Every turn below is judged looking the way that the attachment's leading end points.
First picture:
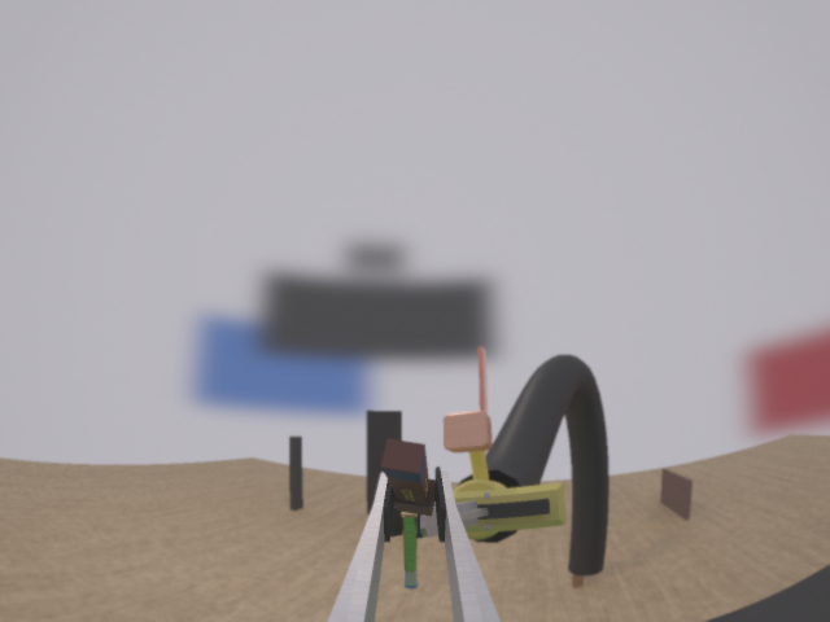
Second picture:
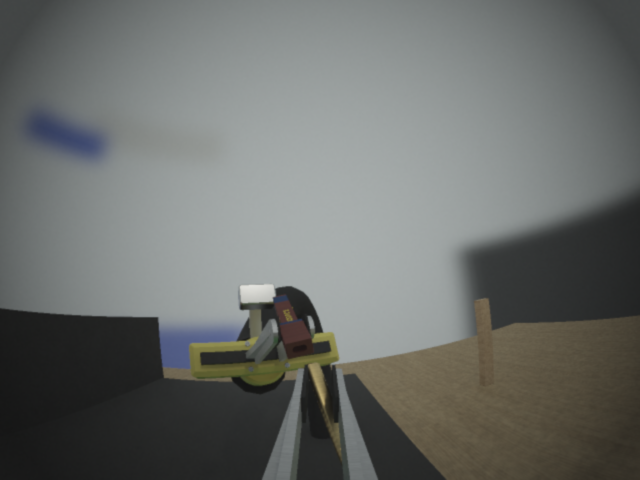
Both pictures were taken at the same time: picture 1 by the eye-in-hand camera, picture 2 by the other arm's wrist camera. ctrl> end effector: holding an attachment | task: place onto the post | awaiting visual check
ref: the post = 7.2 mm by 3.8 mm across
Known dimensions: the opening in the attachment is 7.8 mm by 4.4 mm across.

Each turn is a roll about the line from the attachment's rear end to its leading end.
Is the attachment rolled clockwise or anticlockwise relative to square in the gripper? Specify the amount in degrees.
Clockwise, 11°

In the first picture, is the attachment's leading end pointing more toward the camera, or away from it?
Away
